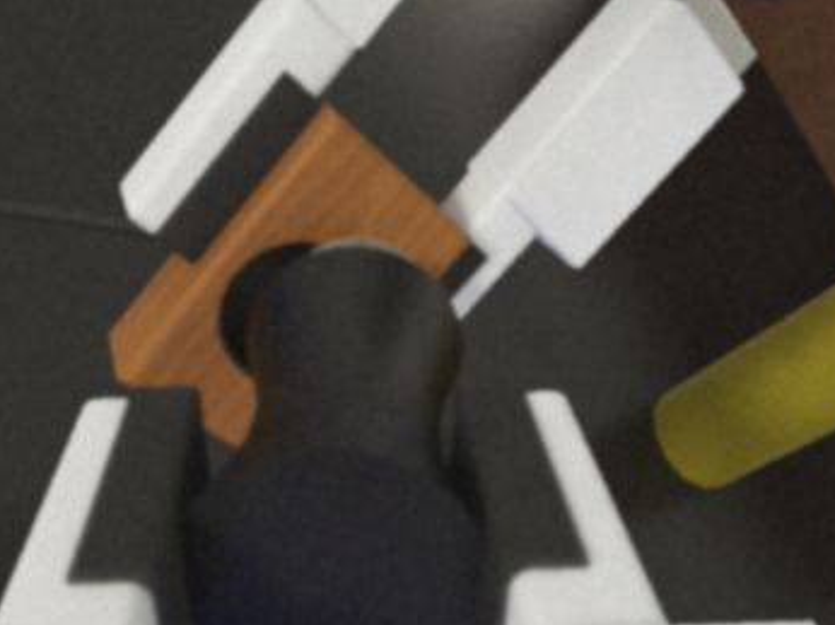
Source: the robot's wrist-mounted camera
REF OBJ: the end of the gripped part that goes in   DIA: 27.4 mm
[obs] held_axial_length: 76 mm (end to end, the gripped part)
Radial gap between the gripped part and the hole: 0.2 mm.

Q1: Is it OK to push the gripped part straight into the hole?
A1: No. Swing the gripped part's tail end 20° right, pivoting on its tip. Move the gripped part 10 mm left and 4 mm toward the bottom of the picture. Then guide it straight in.
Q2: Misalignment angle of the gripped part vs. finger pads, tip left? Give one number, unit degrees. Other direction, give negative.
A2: -5
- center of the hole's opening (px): (297, 317)
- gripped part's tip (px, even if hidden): (359, 307)
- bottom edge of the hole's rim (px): (301, 382)
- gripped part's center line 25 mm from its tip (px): (352, 371)
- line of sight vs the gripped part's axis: 24°
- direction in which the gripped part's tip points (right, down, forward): [0.00, -0.53, 0.85]
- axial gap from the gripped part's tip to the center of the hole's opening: 7 mm
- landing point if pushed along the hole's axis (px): (347, 291)
